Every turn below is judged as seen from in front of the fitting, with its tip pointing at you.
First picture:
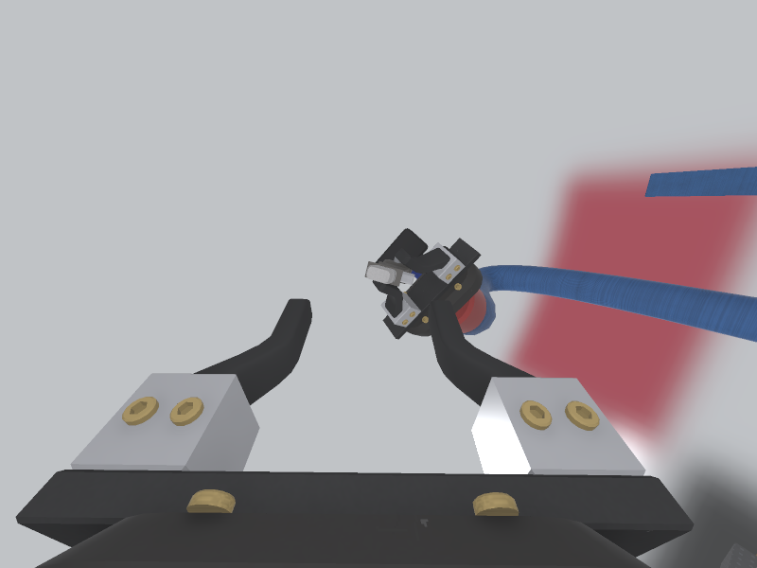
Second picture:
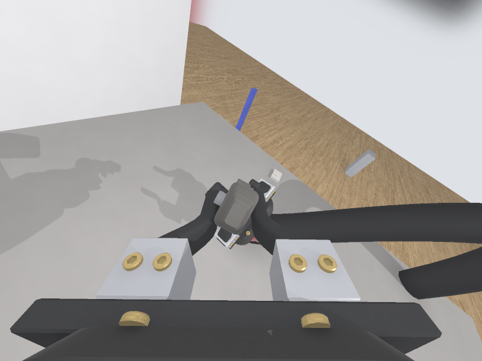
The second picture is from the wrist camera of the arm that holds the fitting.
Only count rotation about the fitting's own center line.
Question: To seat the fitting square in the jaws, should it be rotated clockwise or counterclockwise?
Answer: Clockwise

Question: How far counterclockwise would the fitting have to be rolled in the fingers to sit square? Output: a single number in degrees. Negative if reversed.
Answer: -27
